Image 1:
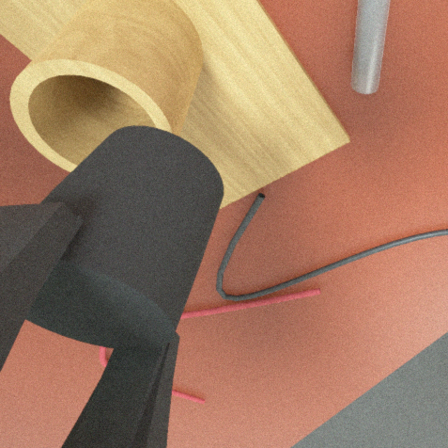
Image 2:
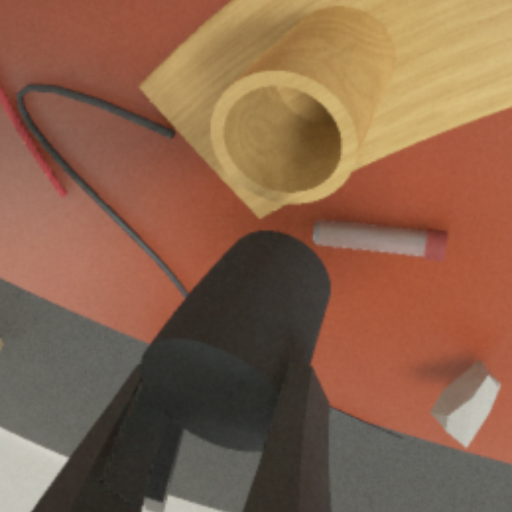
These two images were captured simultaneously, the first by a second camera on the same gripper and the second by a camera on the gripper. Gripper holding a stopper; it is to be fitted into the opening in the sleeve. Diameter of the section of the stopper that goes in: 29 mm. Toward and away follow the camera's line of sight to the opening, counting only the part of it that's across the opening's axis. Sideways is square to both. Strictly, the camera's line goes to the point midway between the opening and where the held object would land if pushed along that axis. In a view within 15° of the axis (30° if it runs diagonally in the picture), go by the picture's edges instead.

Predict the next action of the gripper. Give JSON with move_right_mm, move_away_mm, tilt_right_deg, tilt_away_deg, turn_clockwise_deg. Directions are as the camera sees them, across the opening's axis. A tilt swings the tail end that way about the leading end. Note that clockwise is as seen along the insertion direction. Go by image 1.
{"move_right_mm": -16.7, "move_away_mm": 14.9, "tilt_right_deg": 8, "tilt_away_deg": -9, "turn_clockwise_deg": 0}
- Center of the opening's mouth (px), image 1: (97, 130)
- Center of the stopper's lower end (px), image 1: (165, 175)
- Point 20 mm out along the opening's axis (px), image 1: (70, 178)
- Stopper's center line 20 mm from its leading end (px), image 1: (125, 241)
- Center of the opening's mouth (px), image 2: (280, 142)
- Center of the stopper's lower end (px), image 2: (277, 280)
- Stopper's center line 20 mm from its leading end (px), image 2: (243, 340)
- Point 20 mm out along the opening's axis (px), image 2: (249, 195)
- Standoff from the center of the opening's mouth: 23 mm
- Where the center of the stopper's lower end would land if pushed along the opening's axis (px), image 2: (302, 215)
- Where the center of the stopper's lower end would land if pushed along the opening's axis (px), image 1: (183, 121)
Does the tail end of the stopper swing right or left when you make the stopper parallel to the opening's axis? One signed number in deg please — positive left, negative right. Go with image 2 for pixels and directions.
-8
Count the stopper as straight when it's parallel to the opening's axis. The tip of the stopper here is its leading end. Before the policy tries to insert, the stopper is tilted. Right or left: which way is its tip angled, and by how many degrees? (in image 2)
Right, 8 degrees
